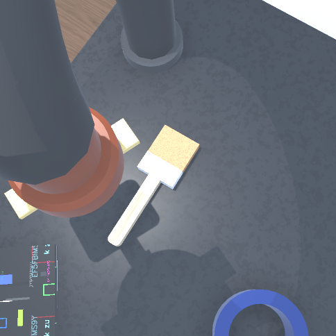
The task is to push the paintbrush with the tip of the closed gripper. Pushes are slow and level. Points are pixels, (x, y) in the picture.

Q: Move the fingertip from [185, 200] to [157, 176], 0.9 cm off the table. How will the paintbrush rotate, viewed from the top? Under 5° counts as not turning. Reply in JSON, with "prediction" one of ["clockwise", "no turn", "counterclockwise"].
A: {"prediction": "no turn"}
